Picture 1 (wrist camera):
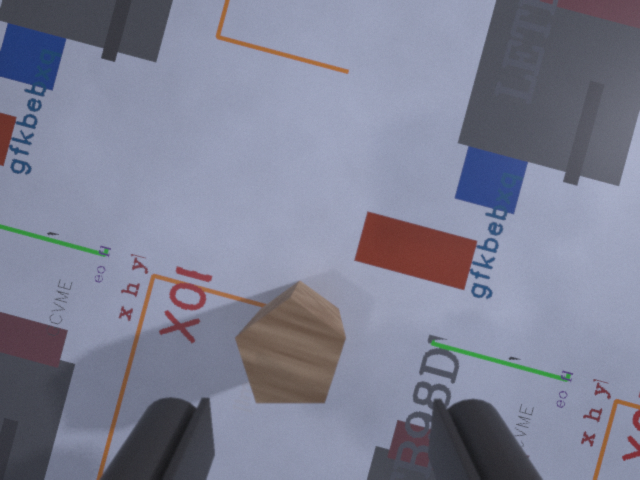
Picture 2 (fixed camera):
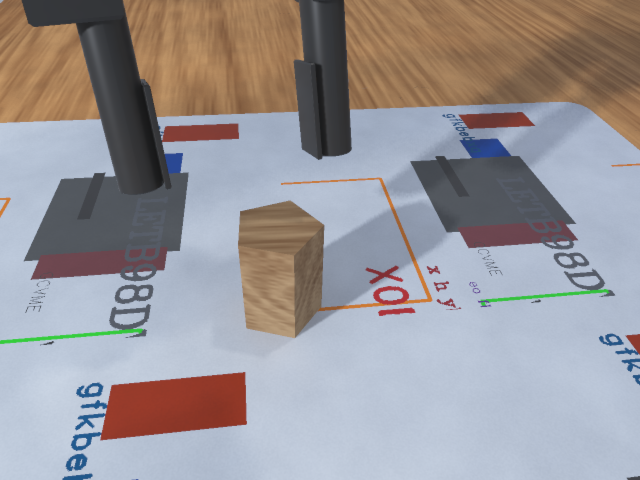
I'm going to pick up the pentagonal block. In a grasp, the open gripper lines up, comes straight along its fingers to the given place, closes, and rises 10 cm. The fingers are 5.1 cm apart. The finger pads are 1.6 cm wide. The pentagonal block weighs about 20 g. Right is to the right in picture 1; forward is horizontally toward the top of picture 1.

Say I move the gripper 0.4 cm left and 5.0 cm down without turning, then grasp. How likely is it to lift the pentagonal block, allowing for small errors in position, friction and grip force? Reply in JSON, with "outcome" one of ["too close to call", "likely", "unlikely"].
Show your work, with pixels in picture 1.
Open fingertips: [245, 355] and [379, 356]
Their height above the table: 1.6 cm
Way in: clear.
The fingers overlap it by 2.8 cm from their tips.
Width at the pads: 2.7 cm
Once gripped, the pads press on it about 20° from head-on.
Weight: about 20 g
Center of mass: [295, 335]
The pads can hold that.
Answer: {"outcome": "likely"}

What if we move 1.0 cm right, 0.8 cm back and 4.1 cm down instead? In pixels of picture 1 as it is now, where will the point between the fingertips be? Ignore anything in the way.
[350, 385]

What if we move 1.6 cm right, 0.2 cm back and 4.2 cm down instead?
[368, 369]
